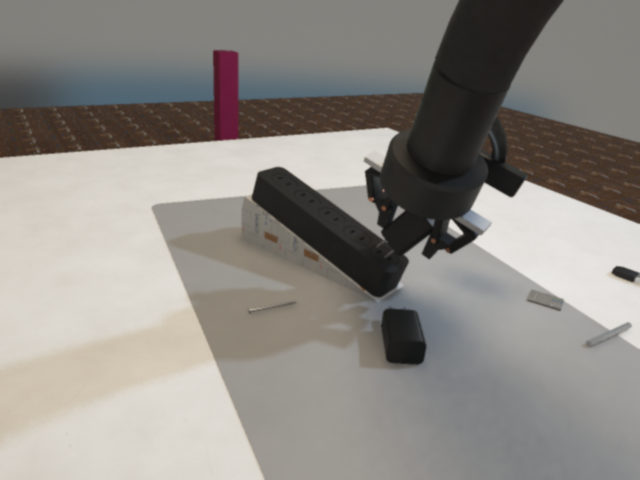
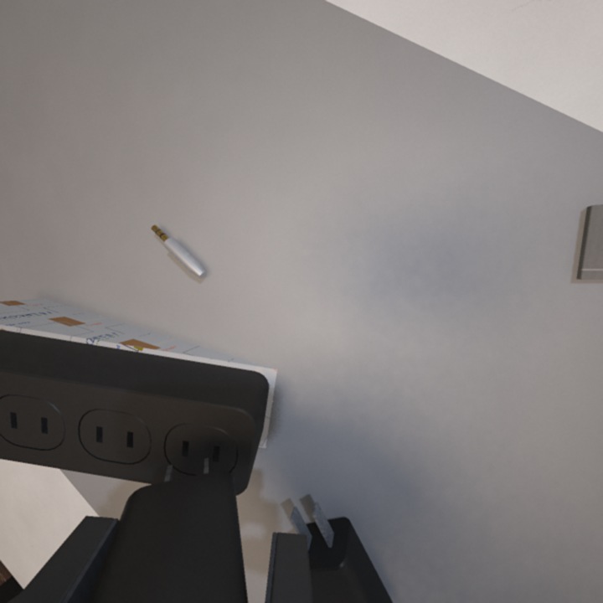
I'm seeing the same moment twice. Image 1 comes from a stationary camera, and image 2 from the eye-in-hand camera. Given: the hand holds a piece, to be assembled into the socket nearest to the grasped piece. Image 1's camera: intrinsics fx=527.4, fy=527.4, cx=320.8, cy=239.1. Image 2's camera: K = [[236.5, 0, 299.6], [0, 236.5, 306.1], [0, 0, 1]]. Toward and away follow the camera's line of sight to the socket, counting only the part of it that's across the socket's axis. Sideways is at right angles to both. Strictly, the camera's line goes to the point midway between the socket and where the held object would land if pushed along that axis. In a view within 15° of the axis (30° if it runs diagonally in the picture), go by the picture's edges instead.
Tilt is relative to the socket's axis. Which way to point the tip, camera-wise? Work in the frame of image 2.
Toward the camera.
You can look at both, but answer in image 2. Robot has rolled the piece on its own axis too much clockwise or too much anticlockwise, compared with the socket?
anticlockwise
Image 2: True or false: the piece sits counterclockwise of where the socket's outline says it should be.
True.
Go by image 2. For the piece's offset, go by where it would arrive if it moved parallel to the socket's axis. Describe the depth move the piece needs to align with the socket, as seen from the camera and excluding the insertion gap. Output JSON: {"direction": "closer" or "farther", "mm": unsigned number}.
{"direction": "closer", "mm": 4.4}
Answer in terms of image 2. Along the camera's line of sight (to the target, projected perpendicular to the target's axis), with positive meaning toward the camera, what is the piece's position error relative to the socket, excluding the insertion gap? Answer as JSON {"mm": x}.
{"mm": -4.4}
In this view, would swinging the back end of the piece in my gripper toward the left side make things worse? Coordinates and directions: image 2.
No
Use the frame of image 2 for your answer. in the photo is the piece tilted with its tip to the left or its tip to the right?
left
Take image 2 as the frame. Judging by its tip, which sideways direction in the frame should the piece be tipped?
Right
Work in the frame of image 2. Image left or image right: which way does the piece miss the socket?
Image left
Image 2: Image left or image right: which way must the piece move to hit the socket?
Image right
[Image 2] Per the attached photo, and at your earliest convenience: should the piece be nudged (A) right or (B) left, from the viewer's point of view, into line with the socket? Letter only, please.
A
